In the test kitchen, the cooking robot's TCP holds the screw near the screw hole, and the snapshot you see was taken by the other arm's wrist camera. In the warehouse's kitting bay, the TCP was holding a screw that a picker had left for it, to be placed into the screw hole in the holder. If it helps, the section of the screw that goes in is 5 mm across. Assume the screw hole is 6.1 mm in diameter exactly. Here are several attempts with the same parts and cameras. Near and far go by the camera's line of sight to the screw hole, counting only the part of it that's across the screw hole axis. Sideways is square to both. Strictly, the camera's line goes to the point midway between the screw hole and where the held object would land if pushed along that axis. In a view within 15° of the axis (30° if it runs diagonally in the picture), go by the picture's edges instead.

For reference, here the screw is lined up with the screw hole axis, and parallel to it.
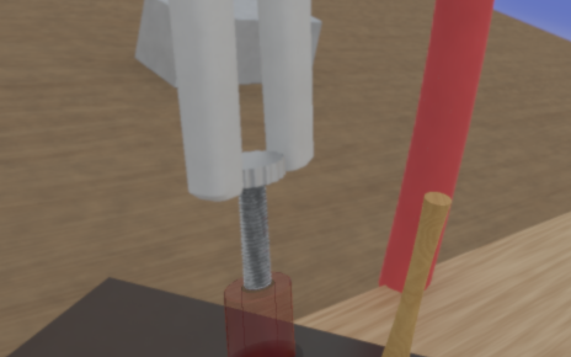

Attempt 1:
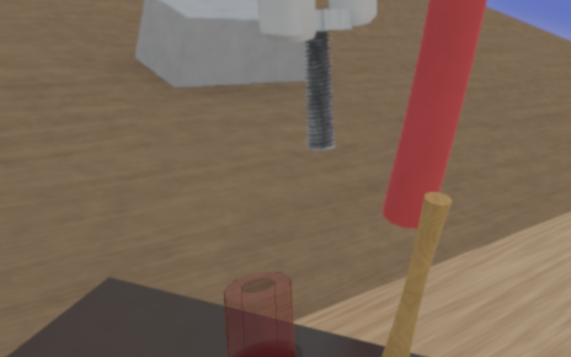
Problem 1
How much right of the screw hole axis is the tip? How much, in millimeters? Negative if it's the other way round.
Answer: 12.2

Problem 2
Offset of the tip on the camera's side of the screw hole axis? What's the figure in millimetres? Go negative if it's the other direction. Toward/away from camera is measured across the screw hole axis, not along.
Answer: 10.5

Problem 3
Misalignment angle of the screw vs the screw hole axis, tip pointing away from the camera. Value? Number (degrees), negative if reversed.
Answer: -5

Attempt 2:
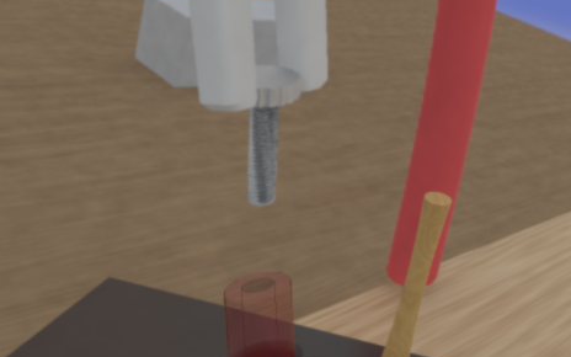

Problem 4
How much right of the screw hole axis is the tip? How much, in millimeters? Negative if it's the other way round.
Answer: 1.5

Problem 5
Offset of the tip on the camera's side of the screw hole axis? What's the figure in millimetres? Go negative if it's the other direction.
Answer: 1.4

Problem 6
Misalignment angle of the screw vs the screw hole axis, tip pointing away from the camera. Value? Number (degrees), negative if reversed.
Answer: 11

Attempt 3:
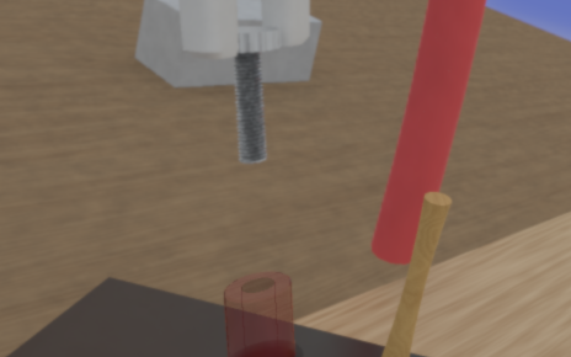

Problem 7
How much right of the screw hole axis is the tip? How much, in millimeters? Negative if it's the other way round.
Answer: 0.5

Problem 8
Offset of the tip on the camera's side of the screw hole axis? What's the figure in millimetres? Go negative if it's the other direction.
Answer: -1.3

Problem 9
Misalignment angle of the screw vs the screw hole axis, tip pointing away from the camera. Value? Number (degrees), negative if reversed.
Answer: 0
